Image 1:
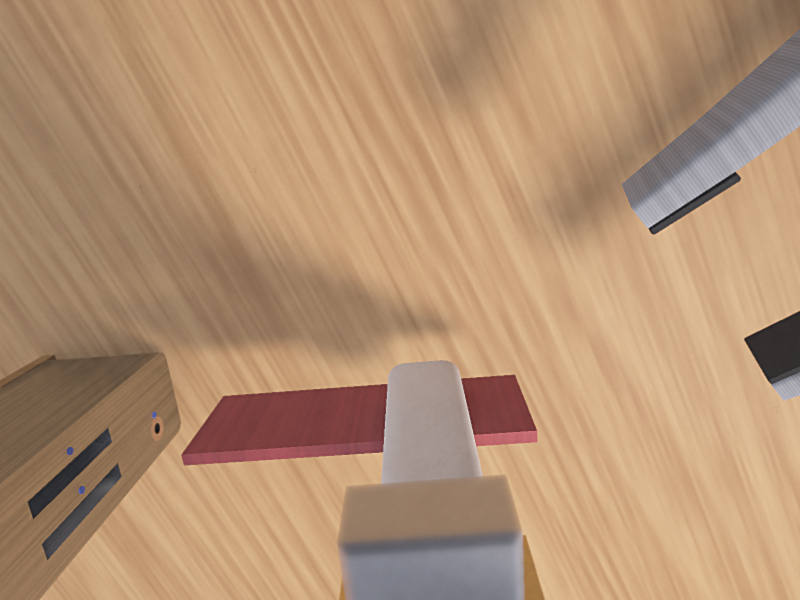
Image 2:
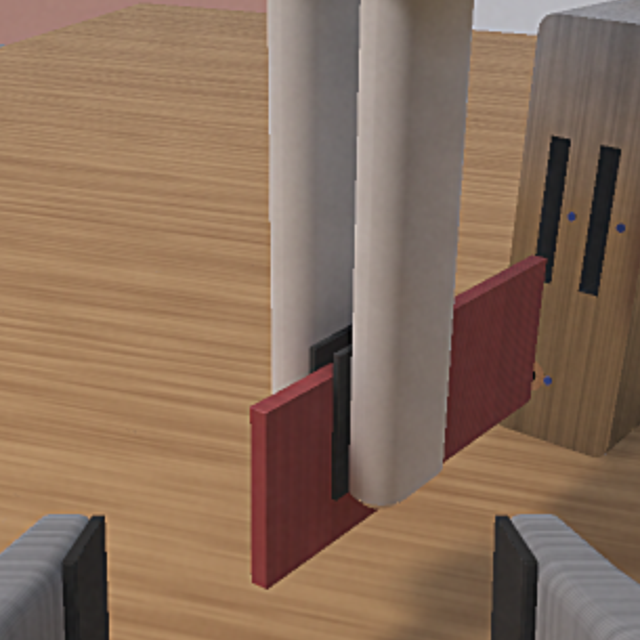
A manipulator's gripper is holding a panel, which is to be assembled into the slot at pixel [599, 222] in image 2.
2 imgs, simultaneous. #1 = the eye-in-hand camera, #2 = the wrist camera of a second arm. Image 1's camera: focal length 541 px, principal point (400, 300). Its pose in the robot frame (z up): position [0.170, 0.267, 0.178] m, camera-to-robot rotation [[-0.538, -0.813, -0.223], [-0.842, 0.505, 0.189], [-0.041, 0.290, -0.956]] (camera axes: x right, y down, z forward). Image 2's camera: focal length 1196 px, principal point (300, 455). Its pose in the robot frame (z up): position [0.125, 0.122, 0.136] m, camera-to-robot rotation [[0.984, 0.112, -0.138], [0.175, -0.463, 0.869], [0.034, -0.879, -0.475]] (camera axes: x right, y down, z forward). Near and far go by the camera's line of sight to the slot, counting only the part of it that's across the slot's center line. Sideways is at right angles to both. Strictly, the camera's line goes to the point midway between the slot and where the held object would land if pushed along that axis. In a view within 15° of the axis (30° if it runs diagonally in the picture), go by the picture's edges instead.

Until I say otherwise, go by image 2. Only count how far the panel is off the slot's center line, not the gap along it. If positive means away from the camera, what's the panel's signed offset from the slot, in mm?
+10.3 mm

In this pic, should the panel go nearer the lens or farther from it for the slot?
Nearer

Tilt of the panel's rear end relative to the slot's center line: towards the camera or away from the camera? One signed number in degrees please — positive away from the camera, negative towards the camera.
0

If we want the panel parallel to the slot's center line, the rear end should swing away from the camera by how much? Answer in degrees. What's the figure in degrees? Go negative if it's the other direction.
0
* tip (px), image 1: (204, 427)
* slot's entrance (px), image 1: (74, 468)
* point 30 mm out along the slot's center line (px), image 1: (184, 462)
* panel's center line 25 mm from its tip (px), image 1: (289, 421)
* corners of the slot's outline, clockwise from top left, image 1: (27, 501), (108, 427), (112, 441), (33, 519)
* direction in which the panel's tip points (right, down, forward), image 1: [-1.00, 0.08, 0.06]
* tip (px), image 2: (531, 329)
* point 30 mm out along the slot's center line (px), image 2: (536, 255)
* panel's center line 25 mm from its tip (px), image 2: (472, 366)
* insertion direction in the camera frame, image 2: [0.61, -0.36, 0.71]
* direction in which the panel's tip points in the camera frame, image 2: [0.60, -0.37, 0.71]
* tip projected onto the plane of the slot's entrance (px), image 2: (590, 293)
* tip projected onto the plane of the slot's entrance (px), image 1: (108, 433)
